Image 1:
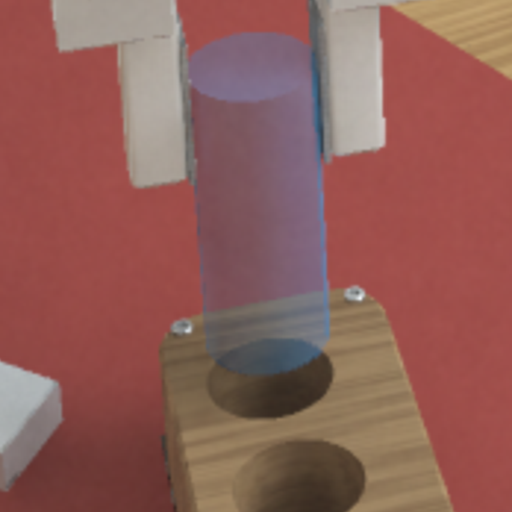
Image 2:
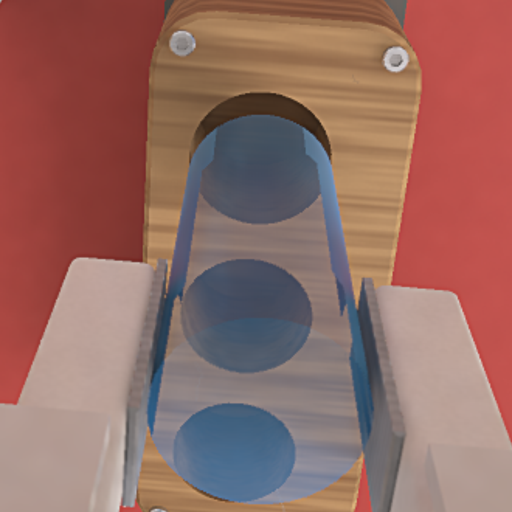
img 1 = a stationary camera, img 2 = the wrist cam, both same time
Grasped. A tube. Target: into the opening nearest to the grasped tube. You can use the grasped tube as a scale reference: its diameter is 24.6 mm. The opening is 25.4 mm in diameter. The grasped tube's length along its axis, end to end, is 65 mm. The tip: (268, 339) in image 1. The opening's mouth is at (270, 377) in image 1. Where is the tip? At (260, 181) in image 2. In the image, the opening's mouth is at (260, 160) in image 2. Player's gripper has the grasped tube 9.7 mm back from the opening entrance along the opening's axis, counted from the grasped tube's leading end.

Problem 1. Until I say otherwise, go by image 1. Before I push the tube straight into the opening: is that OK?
Yes. It's lined up and straight, so slide it straight in.

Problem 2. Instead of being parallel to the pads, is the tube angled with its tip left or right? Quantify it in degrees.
0°

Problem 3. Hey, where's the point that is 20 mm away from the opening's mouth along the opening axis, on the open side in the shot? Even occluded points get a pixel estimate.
(265, 297)

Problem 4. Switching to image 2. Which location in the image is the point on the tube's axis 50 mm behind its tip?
(259, 341)

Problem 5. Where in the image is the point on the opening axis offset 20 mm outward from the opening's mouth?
(260, 206)

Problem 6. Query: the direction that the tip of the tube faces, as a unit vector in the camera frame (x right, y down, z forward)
[0.04, -0.41, 0.91]

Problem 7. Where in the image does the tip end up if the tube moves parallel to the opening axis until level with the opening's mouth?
(260, 160)

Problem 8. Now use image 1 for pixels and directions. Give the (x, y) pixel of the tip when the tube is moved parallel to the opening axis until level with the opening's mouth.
(270, 377)
